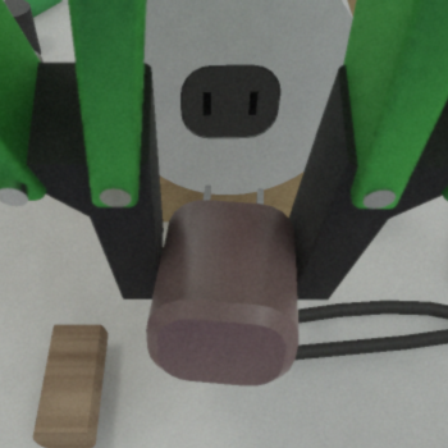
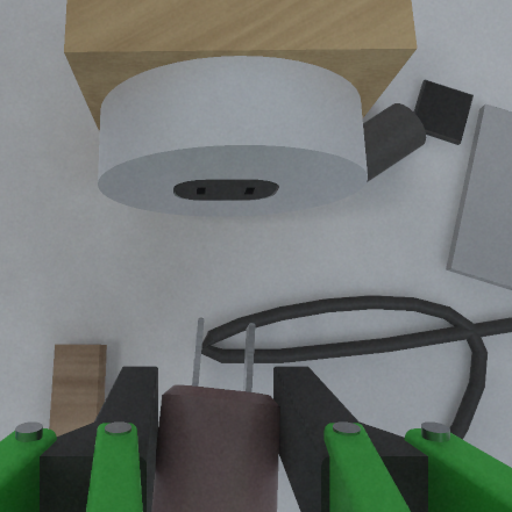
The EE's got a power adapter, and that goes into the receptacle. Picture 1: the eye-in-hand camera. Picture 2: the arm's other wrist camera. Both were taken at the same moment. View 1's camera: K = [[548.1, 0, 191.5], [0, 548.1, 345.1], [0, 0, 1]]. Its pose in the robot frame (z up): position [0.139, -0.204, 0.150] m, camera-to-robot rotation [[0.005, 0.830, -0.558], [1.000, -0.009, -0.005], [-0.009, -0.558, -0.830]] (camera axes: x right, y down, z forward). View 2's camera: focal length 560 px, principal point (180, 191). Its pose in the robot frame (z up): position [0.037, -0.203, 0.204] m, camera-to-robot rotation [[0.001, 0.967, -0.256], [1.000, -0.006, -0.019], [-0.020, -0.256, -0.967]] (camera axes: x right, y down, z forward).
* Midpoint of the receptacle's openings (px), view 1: (230, 104)
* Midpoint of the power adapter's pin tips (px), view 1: (233, 197)
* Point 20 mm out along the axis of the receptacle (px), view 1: (233, 149)
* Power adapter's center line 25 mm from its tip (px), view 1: (228, 260)
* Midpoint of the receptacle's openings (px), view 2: (225, 191)
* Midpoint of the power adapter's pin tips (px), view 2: (225, 322)
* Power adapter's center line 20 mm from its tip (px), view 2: (219, 406)
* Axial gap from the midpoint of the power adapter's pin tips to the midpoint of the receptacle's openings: 33.5 mm
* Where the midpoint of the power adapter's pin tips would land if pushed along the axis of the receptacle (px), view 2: (223, 194)
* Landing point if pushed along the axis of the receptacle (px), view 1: (228, 116)
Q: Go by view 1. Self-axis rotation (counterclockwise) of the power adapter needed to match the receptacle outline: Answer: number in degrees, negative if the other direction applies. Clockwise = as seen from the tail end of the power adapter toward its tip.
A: 1
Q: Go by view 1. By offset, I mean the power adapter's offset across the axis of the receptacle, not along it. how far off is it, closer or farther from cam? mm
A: farther, 3.6 mm
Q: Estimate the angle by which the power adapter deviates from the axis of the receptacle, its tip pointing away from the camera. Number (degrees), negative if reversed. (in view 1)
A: 9
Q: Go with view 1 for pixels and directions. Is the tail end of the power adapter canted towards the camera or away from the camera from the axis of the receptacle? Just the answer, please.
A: Towards
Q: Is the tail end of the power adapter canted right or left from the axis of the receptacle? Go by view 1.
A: Left
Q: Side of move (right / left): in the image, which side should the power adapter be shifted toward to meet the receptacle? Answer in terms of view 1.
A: Right
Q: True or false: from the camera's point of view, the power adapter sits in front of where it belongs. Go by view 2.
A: False
